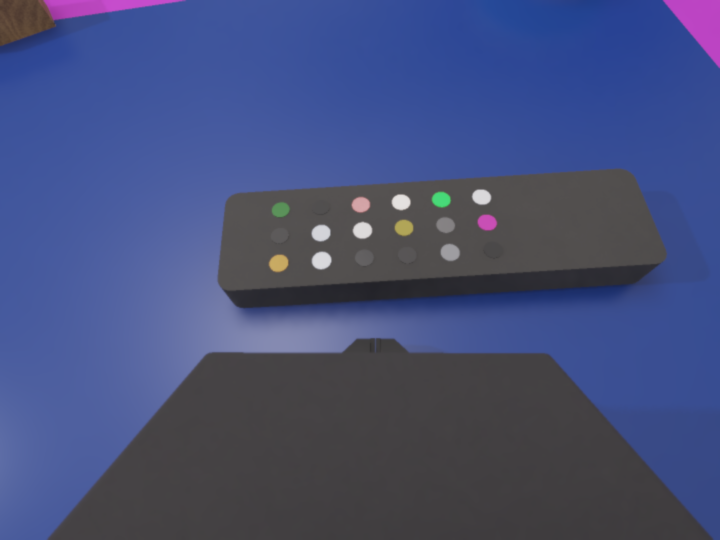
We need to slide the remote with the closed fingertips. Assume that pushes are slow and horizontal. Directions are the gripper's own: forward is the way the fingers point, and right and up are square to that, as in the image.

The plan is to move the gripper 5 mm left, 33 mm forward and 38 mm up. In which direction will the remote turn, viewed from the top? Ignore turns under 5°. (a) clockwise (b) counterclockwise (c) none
a

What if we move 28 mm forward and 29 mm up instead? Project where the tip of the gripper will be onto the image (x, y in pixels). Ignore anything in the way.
(375, 251)

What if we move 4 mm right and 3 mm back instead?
(385, 350)

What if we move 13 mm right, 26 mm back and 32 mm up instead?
(420, 283)

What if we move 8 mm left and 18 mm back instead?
(351, 370)
